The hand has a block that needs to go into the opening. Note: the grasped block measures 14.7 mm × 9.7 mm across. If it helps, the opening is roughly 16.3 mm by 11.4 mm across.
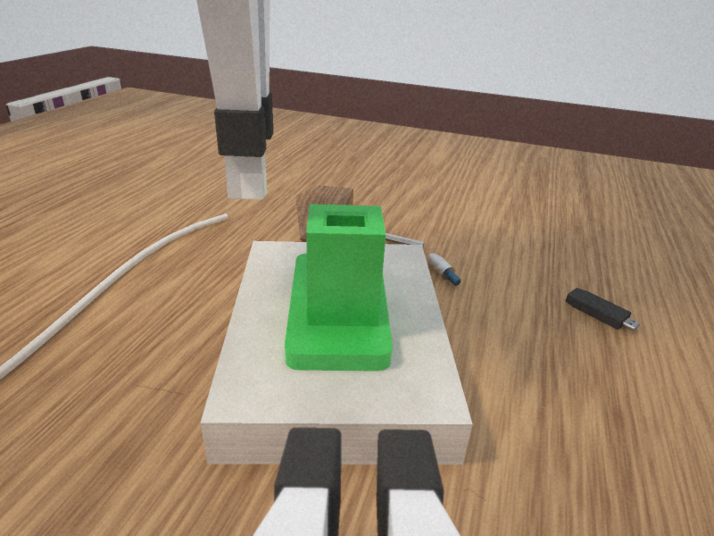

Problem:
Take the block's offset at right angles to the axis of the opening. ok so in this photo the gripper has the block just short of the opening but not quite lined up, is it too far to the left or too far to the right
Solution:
too far to the left

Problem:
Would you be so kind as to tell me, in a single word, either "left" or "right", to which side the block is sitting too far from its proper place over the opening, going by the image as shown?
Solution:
left

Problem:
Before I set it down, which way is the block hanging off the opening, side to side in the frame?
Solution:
Left

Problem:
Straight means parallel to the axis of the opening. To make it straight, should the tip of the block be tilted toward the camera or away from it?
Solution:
The tip should be tilted 7° away from the camera.

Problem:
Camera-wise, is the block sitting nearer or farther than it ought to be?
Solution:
farther

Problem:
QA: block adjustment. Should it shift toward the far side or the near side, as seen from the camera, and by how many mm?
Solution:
Near side, 8 mm

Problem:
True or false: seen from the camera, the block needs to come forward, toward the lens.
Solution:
True
